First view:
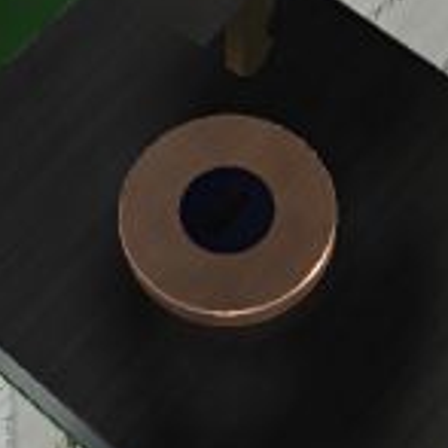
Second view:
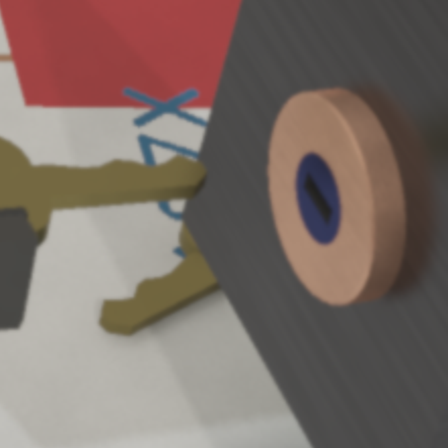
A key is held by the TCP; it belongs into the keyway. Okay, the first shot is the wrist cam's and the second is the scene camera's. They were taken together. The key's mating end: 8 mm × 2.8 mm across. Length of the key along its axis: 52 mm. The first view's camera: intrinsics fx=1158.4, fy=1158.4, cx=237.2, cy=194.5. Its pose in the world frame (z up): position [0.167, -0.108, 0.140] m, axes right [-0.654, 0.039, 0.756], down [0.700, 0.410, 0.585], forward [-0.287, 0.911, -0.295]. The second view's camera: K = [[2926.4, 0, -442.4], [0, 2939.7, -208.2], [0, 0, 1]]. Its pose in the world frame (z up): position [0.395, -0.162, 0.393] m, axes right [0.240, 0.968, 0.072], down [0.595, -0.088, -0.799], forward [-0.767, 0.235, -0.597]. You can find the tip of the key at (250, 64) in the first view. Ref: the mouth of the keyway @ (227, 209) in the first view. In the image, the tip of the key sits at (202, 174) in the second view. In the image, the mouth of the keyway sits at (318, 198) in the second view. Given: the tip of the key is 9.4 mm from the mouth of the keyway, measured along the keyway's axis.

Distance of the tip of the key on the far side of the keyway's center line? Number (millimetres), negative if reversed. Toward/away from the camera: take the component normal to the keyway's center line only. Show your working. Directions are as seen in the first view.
The first view: tip at (250, 64), keyway at (227, 209)
The second view: tip at (202, 174), keyway at (318, 198)
Let g be the gap along the axis, d the offset away from the first view's camera, and s the offset to the right in the first view
s ≈ 5.1 mm
In the first view it looks 20.3 mm out along the axis: 0.4 g + 0.92 d - 0.03 s = 20.3
In the second view it looks 16.6 mm out along the axis: 0.89 g + 0.45 d - 0.02 s = 16.6
Solving: g = 9.6 mm, d = 18.0 mm
Answer: +18.0

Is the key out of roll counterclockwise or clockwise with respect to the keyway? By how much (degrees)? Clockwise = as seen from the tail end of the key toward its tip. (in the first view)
Counterclockwise, 5°

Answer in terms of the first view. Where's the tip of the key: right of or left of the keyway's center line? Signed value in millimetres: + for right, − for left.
+5.1
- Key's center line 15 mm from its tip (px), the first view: (251, 1)
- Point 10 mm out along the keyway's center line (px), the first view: (223, 180)
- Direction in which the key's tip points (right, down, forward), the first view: [0.00, 0.44, 0.90]
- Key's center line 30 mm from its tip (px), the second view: (19, 189)
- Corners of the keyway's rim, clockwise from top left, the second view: (308, 170), (333, 210), (328, 226), (303, 186)
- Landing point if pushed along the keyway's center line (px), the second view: (257, 167)
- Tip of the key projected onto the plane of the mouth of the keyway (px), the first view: (252, 95)
